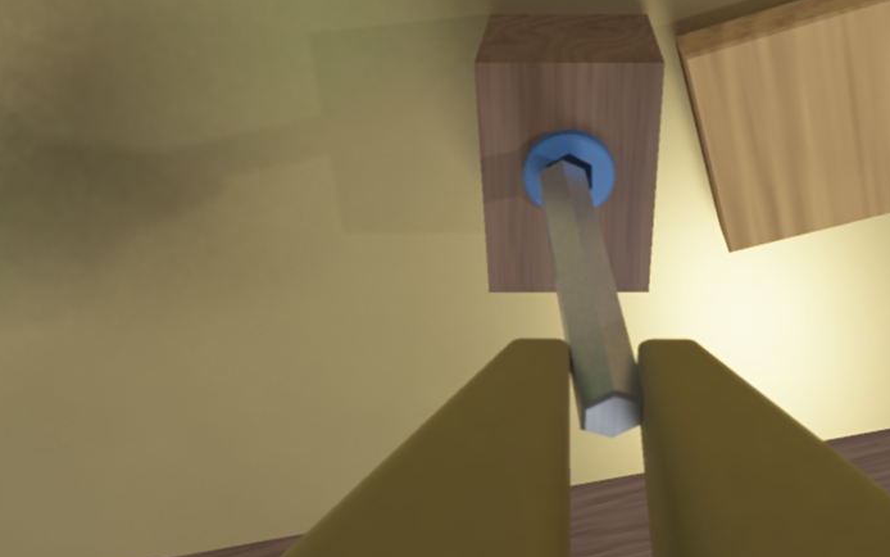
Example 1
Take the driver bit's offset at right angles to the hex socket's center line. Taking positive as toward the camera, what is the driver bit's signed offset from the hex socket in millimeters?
+1 mm

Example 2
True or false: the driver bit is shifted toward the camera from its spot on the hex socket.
True

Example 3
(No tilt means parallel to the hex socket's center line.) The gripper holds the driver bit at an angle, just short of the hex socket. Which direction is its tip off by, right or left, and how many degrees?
Left, 7 degrees

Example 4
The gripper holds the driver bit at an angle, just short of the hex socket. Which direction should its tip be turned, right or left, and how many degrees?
Right, 7 degrees

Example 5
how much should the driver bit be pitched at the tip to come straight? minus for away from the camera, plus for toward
-7°

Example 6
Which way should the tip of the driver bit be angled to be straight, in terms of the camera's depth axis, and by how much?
Away from the camera, 7°

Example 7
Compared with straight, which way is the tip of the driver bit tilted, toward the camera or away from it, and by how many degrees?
Toward the camera, 7°

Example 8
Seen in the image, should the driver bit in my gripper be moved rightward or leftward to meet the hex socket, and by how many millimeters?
Rightward, 1 mm

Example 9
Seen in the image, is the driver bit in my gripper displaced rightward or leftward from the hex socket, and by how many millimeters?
Leftward, 1 mm

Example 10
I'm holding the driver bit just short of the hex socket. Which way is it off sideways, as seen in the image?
Left.
